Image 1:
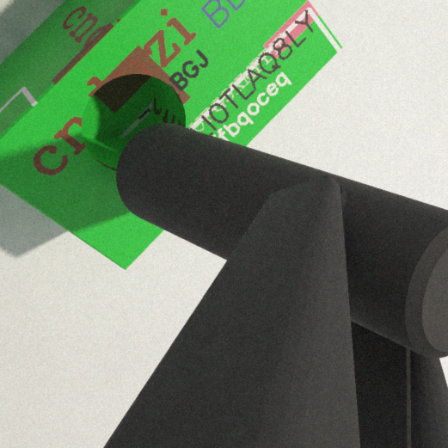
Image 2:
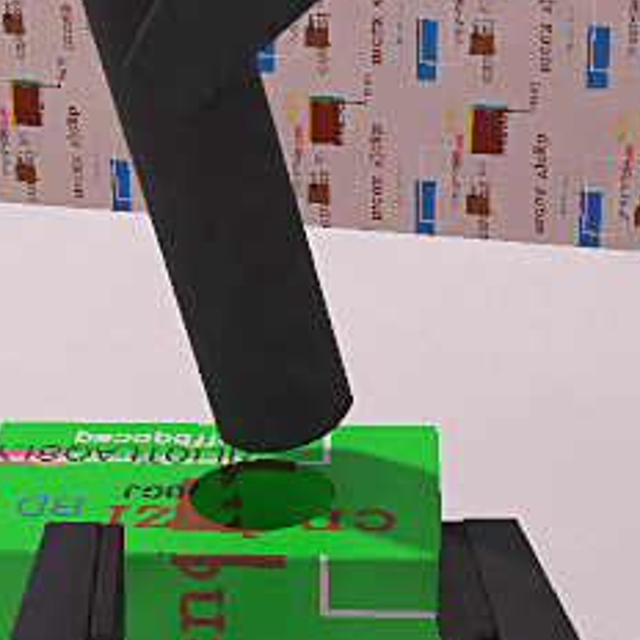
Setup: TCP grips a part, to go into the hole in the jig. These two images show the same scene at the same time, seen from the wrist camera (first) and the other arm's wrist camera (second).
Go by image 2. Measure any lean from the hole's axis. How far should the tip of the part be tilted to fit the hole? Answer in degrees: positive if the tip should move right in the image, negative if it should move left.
-14°
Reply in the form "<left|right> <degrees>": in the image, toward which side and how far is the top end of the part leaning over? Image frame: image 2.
left 14
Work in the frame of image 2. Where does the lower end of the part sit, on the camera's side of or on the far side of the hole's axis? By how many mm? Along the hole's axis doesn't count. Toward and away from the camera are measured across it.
far side, 5.5 mm
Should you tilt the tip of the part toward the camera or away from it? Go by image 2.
away
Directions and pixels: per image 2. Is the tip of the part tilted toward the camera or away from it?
toward
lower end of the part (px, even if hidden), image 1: (159, 171)
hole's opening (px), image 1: (135, 124)
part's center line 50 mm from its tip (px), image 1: (357, 250)
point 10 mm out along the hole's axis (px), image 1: (155, 146)
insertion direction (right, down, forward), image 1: [-0.56, -0.47, 0.68]
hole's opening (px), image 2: (262, 493)
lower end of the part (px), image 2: (288, 424)
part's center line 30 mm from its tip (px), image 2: (222, 204)
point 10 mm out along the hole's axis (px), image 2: (259, 420)
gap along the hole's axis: 6.6 mm
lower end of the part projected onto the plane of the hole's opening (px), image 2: (289, 471)
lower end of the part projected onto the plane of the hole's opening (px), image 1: (146, 157)
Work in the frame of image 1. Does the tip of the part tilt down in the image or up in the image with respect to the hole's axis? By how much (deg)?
down, 7°
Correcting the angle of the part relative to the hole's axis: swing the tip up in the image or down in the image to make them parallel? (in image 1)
up
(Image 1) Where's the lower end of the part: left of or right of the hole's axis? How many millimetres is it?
right, 0.7 mm
